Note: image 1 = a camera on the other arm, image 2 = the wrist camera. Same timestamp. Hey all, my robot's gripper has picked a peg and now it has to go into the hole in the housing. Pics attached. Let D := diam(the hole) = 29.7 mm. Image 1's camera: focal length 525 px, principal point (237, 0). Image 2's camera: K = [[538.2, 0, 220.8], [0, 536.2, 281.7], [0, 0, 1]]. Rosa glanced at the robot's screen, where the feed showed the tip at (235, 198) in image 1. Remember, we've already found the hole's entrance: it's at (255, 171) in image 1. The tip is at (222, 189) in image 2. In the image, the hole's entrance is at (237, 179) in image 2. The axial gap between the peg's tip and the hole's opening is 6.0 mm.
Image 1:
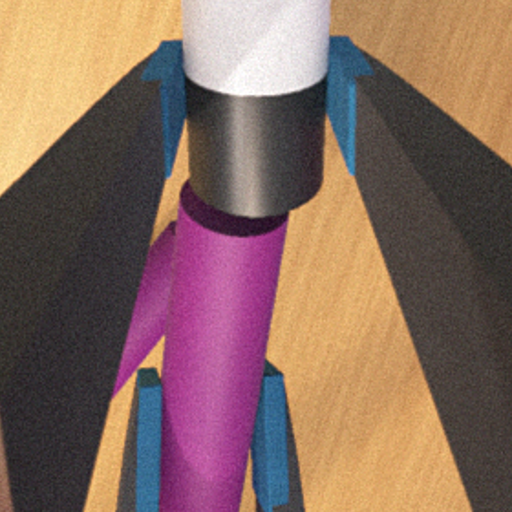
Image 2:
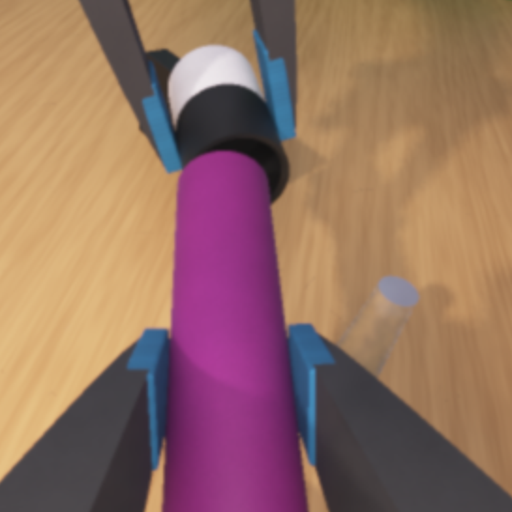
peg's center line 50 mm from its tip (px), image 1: (214, 349)
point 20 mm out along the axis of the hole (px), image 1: (256, 235)
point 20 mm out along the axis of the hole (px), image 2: (249, 220)
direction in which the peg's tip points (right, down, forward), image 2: [-0.02, -0.76, 0.65]
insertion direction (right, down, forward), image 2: [-0.15, -0.74, 0.65]
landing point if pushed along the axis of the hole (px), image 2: (219, 177)
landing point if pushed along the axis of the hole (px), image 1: (234, 178)
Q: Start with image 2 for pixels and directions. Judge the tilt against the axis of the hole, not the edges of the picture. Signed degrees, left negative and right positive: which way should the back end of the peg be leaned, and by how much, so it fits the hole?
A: +8°
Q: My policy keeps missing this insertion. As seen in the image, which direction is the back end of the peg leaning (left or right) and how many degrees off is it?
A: Left, 8 degrees
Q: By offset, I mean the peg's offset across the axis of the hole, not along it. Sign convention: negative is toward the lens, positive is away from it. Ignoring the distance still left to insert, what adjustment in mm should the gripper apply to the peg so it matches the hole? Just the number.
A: 2.8
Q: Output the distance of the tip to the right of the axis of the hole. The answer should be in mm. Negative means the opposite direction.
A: -5.5
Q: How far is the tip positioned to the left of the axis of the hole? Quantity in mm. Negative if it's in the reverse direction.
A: 5.5
